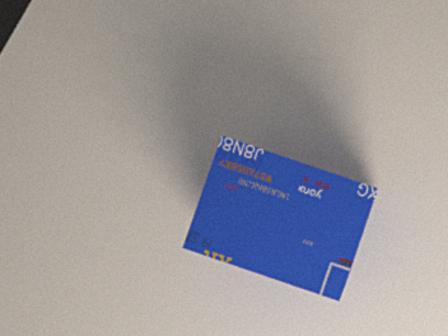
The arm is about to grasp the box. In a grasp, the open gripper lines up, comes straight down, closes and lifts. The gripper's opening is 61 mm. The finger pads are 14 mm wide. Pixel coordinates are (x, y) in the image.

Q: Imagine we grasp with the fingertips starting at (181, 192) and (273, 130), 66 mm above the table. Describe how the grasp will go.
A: It slips out as the fingers close.
